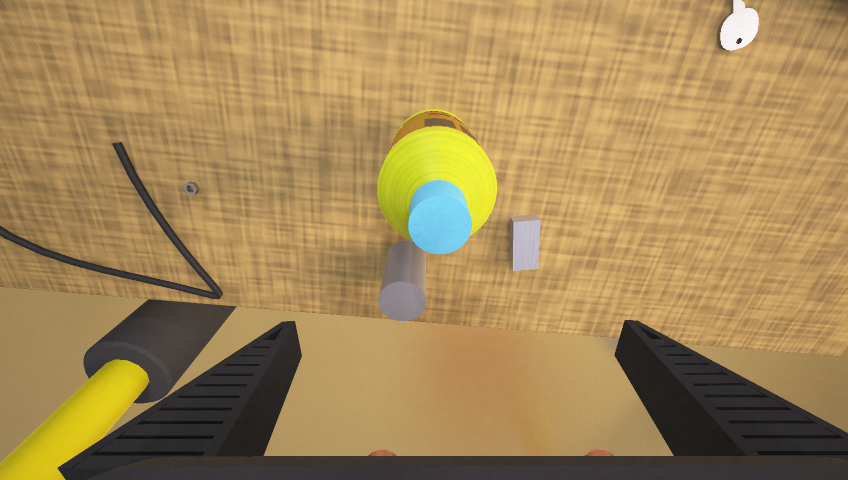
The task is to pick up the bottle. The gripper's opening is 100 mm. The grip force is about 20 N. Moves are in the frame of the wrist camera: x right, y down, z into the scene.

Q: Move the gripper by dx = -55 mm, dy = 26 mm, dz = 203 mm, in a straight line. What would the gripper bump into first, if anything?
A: Nothing

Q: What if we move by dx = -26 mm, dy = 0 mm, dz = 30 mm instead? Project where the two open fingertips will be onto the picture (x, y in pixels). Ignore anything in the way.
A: (260, 317) and (512, 317)

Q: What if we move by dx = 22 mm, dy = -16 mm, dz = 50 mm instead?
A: (385, 273) and (606, 272)

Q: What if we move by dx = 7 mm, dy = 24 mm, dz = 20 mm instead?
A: (336, 389) and (608, 389)
